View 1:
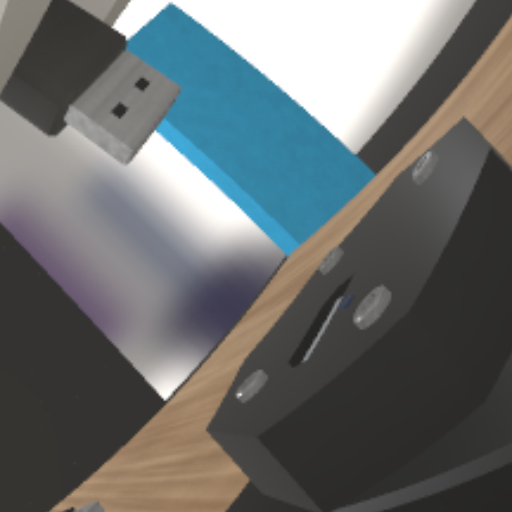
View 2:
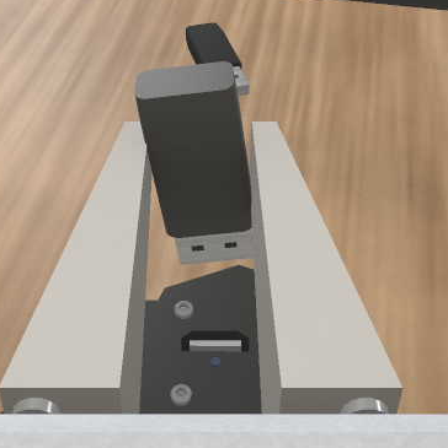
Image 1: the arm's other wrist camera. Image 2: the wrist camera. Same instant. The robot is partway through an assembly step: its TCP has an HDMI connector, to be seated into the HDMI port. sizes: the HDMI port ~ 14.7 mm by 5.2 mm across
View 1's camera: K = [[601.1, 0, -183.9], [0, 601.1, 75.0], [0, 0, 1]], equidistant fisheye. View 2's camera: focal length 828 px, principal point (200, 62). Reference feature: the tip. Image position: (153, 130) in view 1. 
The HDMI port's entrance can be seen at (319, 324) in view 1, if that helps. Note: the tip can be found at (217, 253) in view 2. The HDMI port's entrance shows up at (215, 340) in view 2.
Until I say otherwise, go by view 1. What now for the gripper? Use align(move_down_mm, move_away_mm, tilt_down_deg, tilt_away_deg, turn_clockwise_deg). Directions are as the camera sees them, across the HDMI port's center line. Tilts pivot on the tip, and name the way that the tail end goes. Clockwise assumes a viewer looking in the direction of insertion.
align(2.6, 2.5, -5, 6, 0)
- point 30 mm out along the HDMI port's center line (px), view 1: (148, 155)
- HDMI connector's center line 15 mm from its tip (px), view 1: (54, 60)
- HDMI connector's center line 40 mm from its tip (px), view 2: (185, 86)
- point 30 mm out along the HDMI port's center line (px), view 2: (216, 243)
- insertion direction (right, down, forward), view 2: [0.00, 0.83, 0.56]
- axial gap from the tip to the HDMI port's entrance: 31.1 mm
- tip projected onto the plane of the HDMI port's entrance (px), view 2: (215, 355)
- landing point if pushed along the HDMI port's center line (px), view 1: (338, 310)
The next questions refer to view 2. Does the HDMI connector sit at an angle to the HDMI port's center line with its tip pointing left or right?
right
